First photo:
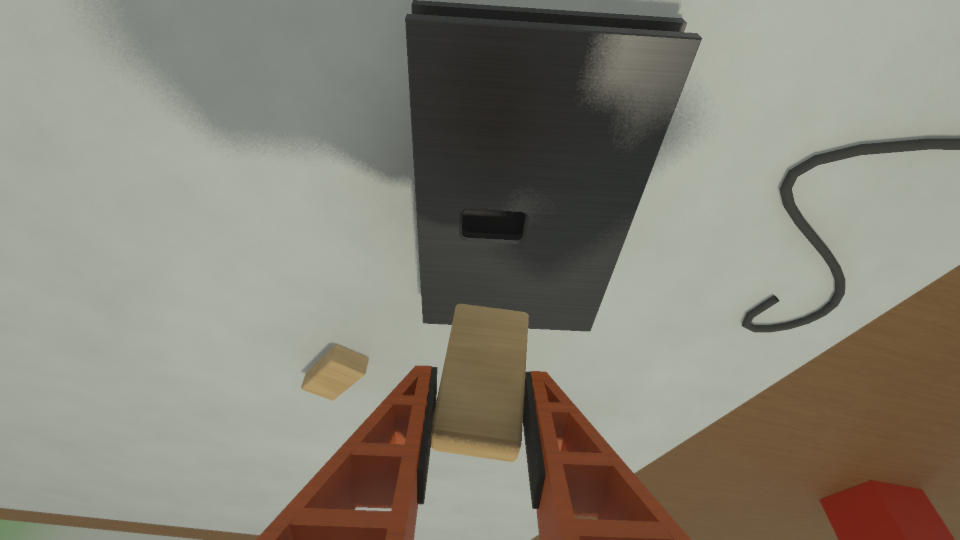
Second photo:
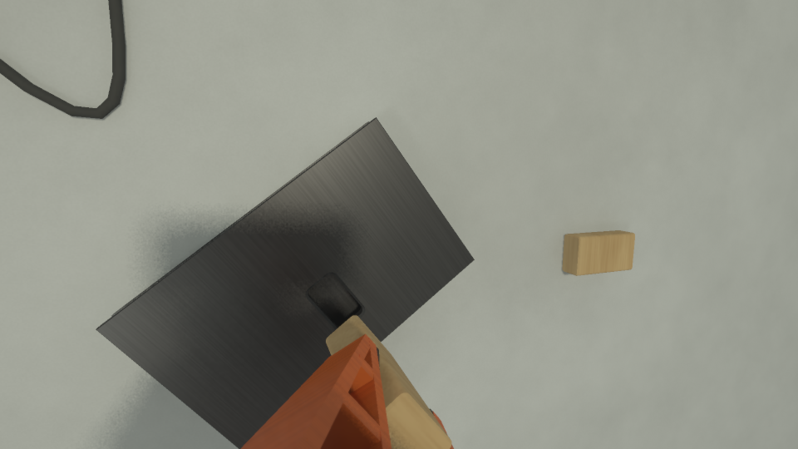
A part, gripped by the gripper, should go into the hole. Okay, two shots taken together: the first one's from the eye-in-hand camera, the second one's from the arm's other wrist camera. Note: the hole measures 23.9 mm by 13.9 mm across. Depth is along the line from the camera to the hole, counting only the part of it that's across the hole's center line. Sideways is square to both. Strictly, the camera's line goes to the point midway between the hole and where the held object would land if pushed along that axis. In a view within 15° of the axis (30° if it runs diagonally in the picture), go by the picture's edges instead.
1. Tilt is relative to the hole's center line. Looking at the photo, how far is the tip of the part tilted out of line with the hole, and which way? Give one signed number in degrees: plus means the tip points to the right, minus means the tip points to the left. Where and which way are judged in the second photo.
-3°
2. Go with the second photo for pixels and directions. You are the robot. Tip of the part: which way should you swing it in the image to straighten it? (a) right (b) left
a
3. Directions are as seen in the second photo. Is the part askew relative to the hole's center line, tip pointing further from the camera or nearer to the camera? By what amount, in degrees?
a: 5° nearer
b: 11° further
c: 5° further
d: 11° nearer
a
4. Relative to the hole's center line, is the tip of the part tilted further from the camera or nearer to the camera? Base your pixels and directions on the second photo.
nearer
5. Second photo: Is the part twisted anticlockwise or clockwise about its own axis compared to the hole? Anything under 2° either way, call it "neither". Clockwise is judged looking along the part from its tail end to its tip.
neither
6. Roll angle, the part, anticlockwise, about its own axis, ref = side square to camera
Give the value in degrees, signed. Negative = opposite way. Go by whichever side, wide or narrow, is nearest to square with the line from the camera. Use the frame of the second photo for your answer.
11
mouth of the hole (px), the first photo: (493, 227)
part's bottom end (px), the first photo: (491, 318)
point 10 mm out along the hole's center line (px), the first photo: (493, 244)
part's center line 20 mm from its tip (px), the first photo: (483, 375)
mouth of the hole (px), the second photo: (336, 302)
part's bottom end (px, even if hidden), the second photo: (359, 348)
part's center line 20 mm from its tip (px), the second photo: (380, 385)
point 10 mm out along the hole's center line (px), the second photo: (339, 310)
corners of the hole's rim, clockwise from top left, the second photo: (305, 293), (331, 272), (365, 311), (340, 332)
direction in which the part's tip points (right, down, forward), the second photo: [-0.38, -0.20, 0.90]
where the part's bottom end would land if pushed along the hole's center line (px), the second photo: (339, 302)
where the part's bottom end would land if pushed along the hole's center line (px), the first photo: (491, 229)
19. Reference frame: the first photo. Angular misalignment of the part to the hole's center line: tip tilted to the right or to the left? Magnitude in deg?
6° right
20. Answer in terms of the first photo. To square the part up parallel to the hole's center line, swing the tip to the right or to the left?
left
